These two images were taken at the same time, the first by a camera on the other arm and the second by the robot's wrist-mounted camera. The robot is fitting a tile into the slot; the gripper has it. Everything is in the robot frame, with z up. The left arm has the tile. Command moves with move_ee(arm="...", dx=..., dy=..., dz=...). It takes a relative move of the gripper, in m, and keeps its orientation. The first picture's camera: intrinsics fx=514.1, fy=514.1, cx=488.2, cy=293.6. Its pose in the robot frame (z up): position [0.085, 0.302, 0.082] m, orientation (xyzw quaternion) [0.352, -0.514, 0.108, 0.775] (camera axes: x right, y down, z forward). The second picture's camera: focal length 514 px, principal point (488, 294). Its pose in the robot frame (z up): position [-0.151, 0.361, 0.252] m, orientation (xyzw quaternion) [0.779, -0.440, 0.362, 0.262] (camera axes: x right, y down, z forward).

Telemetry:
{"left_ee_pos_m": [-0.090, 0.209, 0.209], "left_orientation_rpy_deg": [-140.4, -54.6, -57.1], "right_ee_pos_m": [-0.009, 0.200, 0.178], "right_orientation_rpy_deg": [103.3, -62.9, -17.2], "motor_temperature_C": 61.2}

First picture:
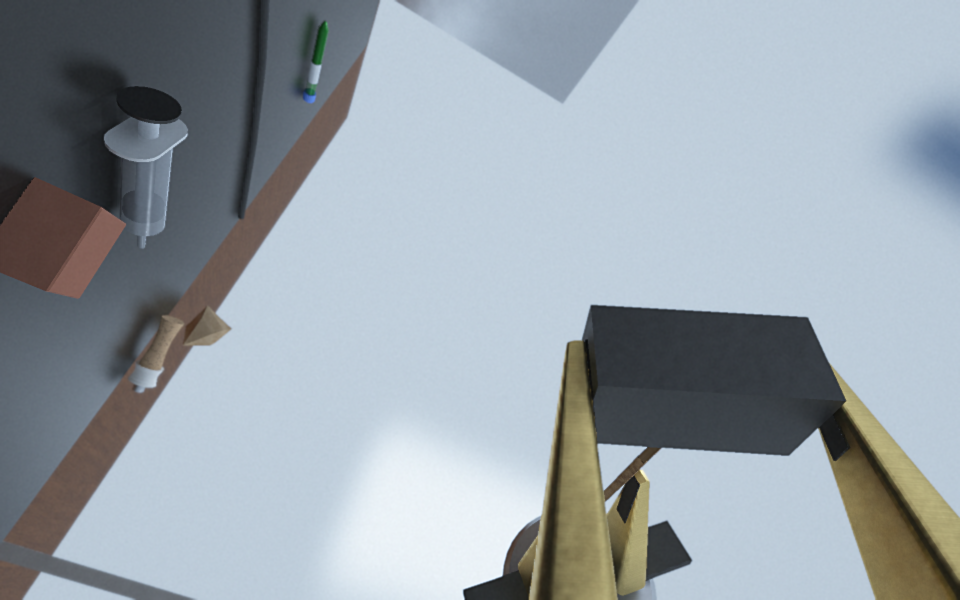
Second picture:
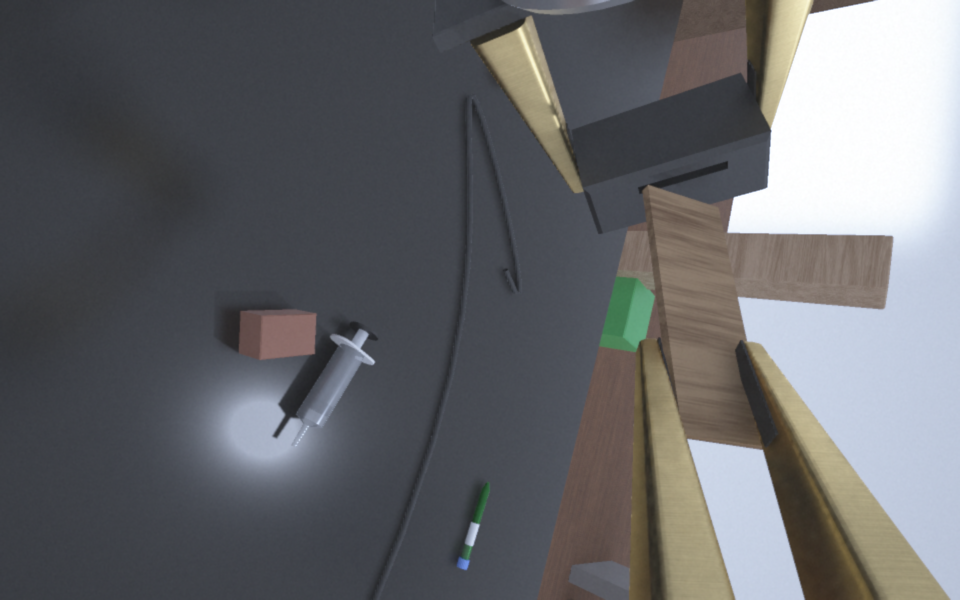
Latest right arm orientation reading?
[103.3, -62.9, -17.2]

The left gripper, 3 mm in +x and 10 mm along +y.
move_ee(arm="left", dx=0.003, dy=0.010, dz=0.000)

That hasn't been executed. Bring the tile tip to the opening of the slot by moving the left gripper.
move_ee(arm="left", dx=0.008, dy=0.002, dz=-0.001)
